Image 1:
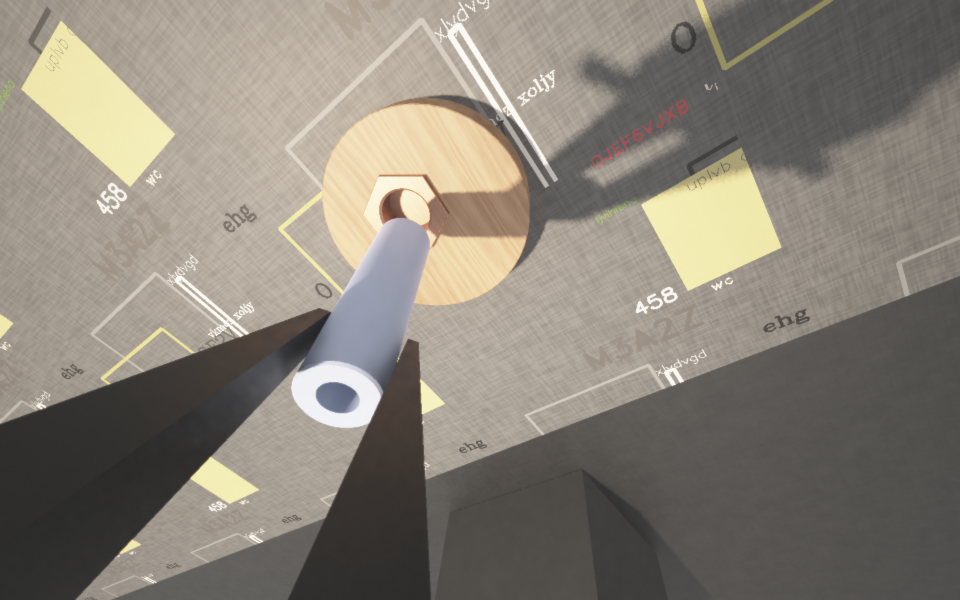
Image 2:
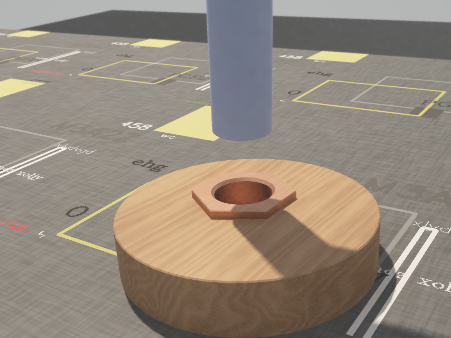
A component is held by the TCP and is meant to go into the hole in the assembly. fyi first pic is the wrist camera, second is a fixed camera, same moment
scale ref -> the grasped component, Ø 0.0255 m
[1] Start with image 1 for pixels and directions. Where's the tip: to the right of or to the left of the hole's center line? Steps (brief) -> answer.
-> Tip at [403, 243], hole at [405, 214]
Gap along the axis ≈ 32.3 mm
Pushed straight in, it lands at [418, 218]
Its miss has a component of 13.3 px to the right
Scale that way ≈ 1.8 px/mm
Offset = 13.3 / 1.8 = 7.4 mm
So: right

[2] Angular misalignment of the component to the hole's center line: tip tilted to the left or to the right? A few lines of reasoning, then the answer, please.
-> Tip at [403, 243]
50 mm back along its center line: [380, 298]
If it were straight, that would be at [370, 297]
The difference has a component of 9.8 px to the right
At about 2.57 px/mm, that's 9.8 / 2.57 = 3.8 mm
Its rear end leans asin(3.8 / 50) = 4° that way, so its tip points to the left
So: left

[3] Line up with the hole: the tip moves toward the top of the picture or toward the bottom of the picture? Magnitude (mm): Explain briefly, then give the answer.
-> Tip at [403, 243], hole at [405, 214]
Gap along the axis ≈ 32.3 mm
Pushed straight in, it lands at [418, 218]
Its miss has a component of 3.3 px toward the bottom of the picture
Scale that way ≈ 1.75 px/mm
Offset = 3.3 / 1.75 = 1.9 mm
So: 1.9 mm up

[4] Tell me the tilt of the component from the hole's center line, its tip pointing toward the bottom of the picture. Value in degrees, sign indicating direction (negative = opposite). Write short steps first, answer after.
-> Tip at [403, 243]
50 mm back along its center line: [380, 298]
If it were straight, that would be at [370, 297]
The difference has a component of 0.2 px toward the bottom of the picture
At about 2.26 px/mm, that's 0.2 / 2.26 = 0.1 mm
Its rear end leans asin(0.1 / 50) = 0° that way
So: 0
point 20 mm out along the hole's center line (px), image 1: [395, 228]
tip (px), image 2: [242, 128]
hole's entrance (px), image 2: [243, 190]
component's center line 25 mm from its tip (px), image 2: [240, 71]
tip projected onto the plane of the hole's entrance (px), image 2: [245, 197]

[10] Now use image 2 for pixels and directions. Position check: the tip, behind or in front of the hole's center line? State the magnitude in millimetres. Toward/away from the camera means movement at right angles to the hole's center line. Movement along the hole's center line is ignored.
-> 7.6 mm in front

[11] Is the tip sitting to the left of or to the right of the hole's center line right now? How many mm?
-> 0.9 mm right

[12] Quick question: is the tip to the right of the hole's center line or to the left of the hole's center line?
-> right
